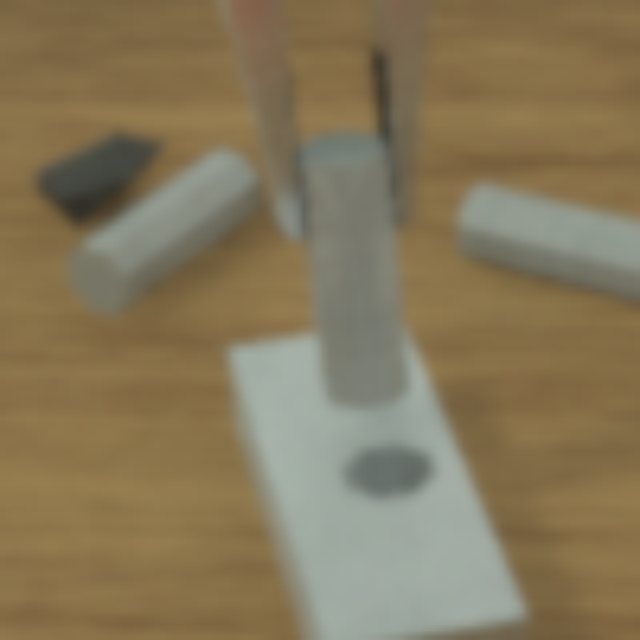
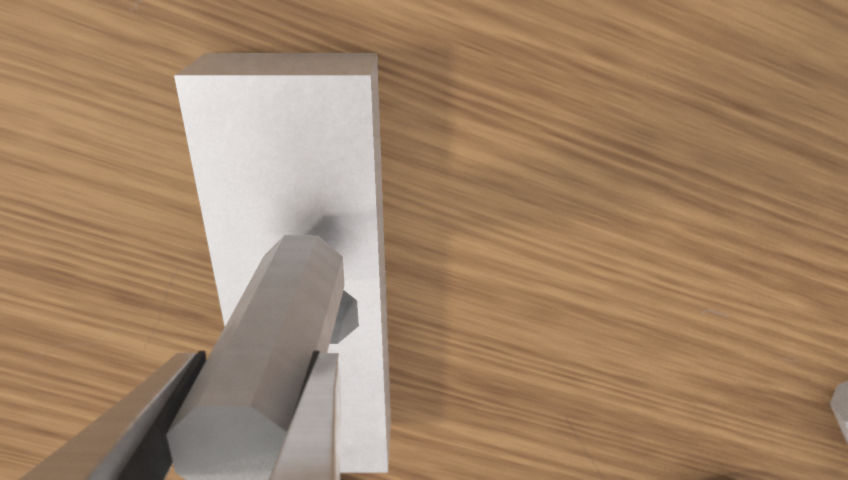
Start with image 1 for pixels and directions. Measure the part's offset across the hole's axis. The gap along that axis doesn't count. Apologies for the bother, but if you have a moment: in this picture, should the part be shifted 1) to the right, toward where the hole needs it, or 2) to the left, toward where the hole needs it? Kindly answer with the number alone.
1
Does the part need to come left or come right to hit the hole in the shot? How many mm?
Right, 3.0 mm
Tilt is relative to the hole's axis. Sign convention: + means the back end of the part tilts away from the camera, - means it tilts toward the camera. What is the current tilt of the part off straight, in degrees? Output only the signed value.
+4
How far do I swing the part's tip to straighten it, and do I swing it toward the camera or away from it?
4°, away from the camera
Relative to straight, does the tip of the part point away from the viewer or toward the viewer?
toward
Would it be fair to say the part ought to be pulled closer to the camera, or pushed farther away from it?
pulled
